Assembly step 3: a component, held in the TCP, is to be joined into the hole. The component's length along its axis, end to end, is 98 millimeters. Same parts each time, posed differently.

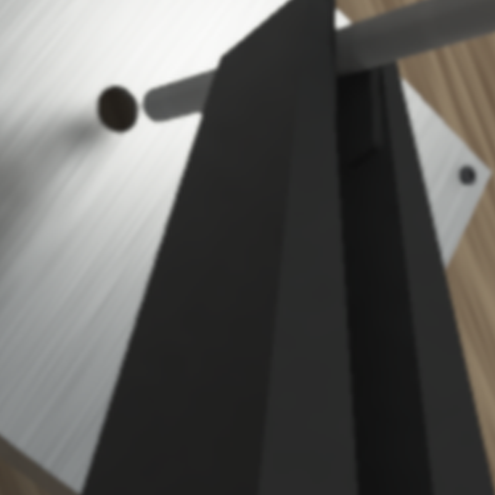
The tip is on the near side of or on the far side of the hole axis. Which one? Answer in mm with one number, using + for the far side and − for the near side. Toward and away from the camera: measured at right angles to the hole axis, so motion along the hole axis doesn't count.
1.4
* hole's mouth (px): [118, 109]
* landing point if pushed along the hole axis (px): [128, 115]

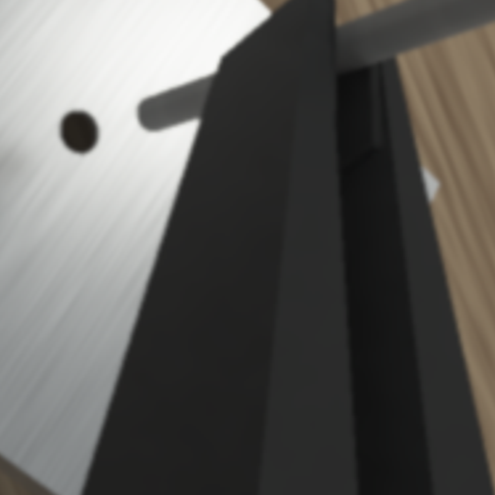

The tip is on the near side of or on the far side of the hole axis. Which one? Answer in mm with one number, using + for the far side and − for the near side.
-1.4
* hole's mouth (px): [79, 131]
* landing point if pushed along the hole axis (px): [75, 140]

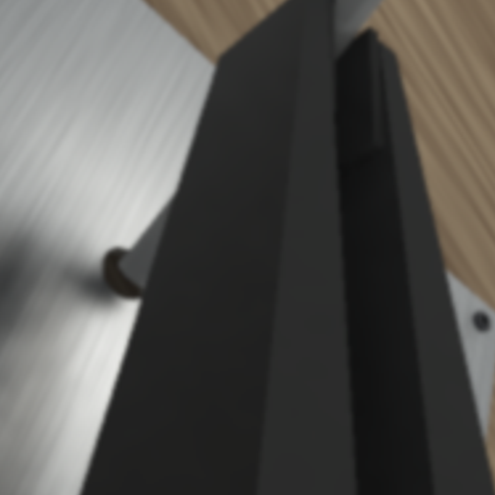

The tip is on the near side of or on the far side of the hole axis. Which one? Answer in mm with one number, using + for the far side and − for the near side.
-1.8
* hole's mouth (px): [126, 273]
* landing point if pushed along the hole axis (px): [122, 284]

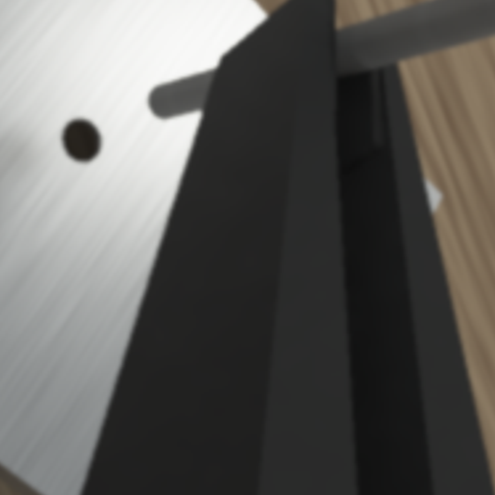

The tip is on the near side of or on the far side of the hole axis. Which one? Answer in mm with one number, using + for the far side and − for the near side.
1.9
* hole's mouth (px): [82, 140]
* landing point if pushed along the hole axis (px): [87, 128]

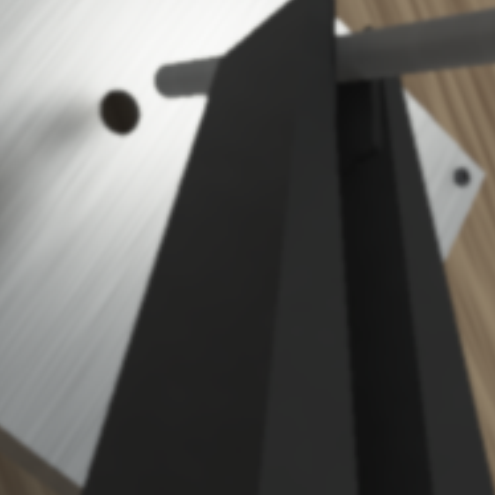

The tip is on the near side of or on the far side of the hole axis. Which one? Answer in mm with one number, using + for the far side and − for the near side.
2.6
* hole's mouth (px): [120, 112]
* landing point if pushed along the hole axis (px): [128, 97]
